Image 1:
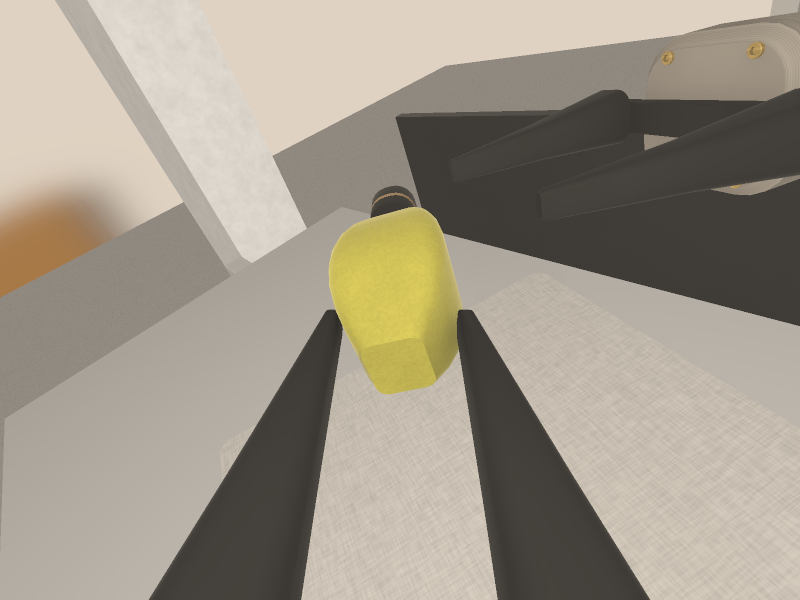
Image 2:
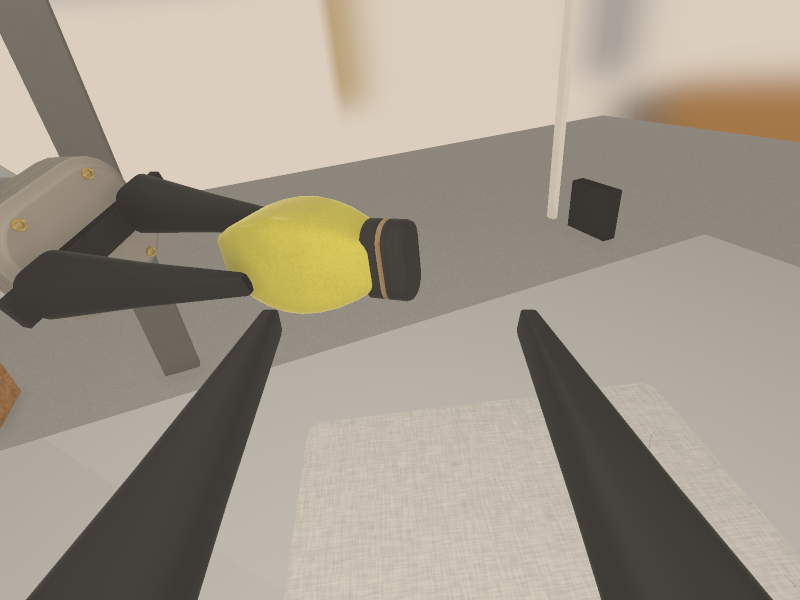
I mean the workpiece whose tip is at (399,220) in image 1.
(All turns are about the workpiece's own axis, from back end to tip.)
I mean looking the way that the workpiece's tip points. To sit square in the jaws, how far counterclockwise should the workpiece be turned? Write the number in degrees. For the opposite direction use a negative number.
-17
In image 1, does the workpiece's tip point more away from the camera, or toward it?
away
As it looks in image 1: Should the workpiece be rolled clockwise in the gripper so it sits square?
yes
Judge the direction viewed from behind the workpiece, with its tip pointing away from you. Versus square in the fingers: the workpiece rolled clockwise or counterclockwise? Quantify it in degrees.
counterclockwise, 17°
